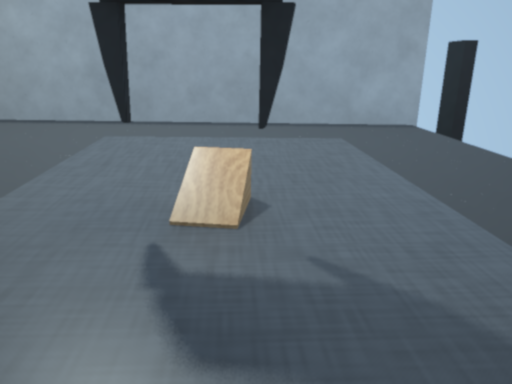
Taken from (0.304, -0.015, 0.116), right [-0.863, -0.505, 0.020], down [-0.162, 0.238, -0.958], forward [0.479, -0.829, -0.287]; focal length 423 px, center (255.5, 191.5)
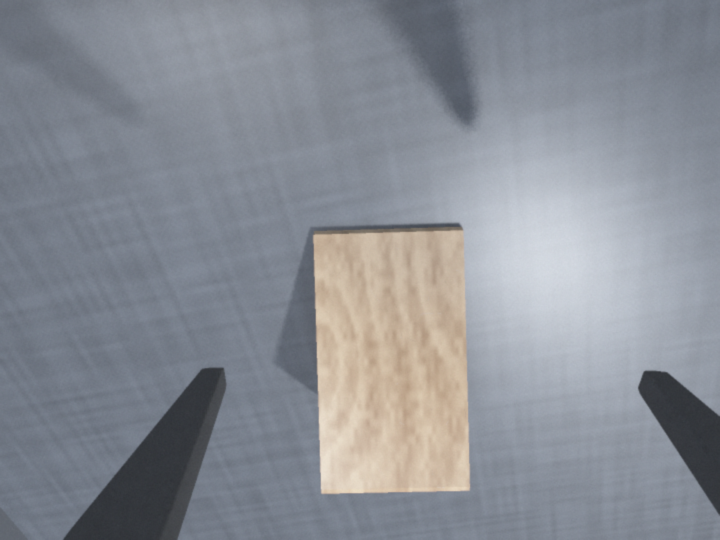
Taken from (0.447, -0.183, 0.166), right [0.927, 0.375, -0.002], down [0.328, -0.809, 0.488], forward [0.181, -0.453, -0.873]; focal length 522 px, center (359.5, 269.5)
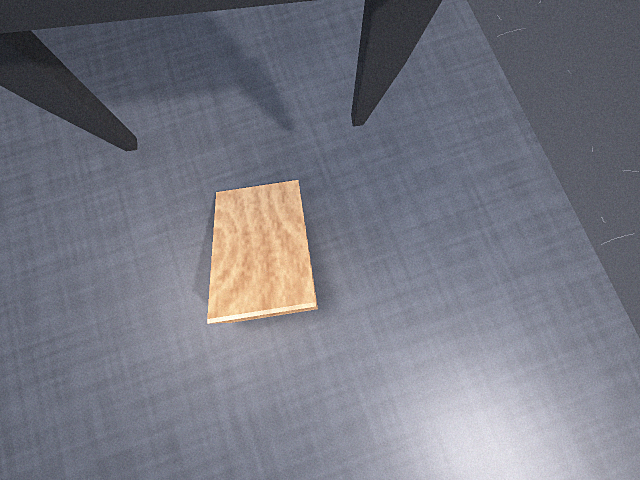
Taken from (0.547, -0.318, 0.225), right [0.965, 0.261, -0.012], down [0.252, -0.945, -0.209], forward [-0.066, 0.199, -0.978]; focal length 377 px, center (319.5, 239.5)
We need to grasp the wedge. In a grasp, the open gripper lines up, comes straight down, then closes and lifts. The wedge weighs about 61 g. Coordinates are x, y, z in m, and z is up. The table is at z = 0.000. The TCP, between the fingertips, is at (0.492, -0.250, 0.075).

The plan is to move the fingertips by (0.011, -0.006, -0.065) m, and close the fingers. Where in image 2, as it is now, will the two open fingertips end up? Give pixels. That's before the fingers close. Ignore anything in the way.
(295, 270) and (568, 272)

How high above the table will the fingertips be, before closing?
0.009 m

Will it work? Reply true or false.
false

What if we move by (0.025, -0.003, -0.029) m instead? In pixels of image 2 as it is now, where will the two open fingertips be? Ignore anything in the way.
(332, 340) and (660, 343)

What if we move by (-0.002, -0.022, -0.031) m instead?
(224, 358) and (541, 361)
